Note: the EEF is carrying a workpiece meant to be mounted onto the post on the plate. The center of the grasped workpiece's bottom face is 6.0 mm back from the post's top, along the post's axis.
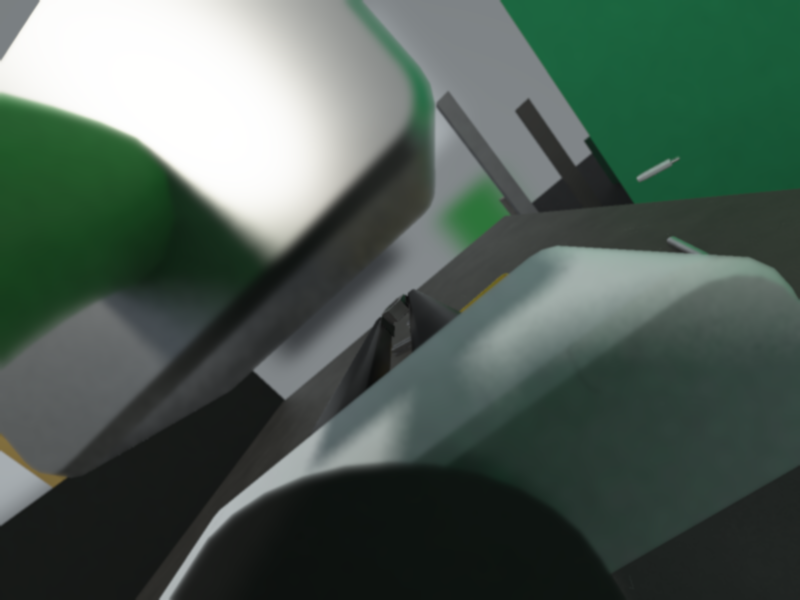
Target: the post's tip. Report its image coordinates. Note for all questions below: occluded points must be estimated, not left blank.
(412, 318)
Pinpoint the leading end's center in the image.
(402, 314)
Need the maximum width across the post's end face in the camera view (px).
16 px
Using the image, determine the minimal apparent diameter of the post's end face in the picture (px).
4 px
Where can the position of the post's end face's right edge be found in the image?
(418, 313)
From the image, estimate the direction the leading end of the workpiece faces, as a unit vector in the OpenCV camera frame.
[0.67, 0.73, 0.14]
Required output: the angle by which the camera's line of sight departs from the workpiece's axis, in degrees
80°
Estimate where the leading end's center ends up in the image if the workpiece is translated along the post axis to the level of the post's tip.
(408, 321)
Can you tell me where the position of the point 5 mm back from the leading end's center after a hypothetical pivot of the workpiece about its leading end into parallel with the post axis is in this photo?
(396, 308)
